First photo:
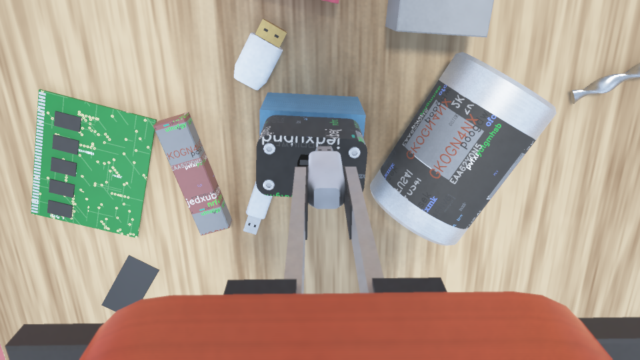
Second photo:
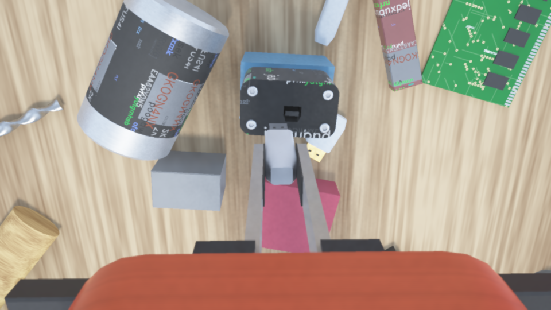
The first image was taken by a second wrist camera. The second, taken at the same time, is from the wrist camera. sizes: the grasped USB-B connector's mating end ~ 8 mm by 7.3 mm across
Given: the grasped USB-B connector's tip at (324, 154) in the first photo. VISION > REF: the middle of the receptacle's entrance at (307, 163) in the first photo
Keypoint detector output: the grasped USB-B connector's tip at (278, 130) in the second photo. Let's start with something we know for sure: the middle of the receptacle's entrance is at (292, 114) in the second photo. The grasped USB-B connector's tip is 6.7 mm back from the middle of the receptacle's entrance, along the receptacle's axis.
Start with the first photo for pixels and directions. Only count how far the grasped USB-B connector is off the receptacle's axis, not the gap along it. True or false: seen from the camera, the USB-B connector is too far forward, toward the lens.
True
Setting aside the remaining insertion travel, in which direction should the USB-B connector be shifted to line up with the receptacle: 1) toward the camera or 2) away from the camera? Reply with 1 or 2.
2
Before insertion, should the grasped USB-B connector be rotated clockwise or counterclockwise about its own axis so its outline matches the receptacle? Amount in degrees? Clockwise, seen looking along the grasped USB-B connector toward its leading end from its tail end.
clockwise, 3 deg
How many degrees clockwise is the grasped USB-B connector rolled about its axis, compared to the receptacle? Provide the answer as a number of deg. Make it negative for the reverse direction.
-3
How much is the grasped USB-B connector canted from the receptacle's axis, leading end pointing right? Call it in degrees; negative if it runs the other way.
0
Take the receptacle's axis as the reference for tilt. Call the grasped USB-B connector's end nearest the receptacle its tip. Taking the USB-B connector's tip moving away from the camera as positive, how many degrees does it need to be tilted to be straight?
-2°
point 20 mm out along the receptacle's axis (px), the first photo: (306, 181)
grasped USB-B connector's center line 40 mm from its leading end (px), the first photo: (326, 190)
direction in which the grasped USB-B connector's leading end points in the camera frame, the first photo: [0.00, -0.33, 0.94]
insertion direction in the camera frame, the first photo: [-0.01, -0.37, 0.93]
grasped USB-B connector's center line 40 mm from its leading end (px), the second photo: (281, 168)
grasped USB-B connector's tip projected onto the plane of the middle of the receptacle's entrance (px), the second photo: (277, 126)
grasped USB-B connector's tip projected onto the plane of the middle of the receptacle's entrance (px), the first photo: (323, 149)
